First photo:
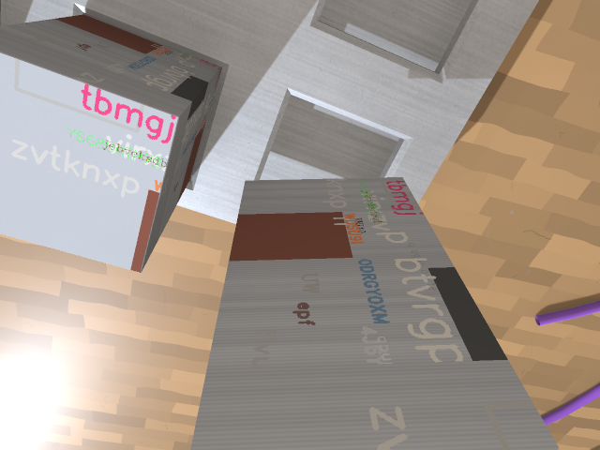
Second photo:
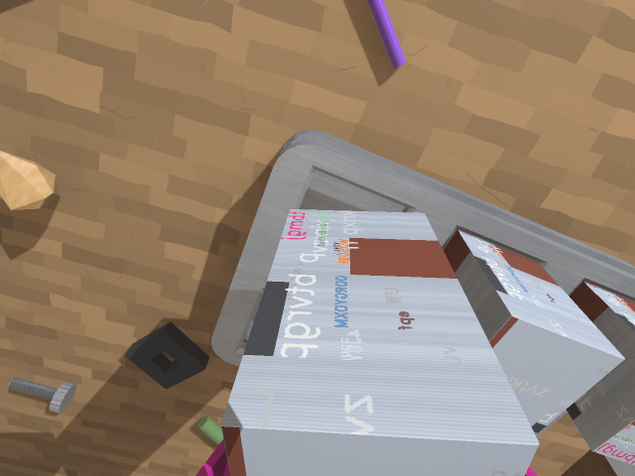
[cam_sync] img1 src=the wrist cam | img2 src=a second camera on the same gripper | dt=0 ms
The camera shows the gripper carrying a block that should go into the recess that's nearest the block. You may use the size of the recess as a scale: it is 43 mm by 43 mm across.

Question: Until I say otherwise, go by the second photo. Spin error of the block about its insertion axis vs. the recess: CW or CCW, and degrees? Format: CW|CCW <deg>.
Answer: CCW 22
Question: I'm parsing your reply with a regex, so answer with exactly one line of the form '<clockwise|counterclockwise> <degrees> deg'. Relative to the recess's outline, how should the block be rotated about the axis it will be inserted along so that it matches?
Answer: clockwise 22 deg
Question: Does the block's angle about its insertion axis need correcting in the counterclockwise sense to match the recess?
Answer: No.
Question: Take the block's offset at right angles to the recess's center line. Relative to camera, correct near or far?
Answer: Far
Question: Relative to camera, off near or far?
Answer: Near
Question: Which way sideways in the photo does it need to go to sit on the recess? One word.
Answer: left
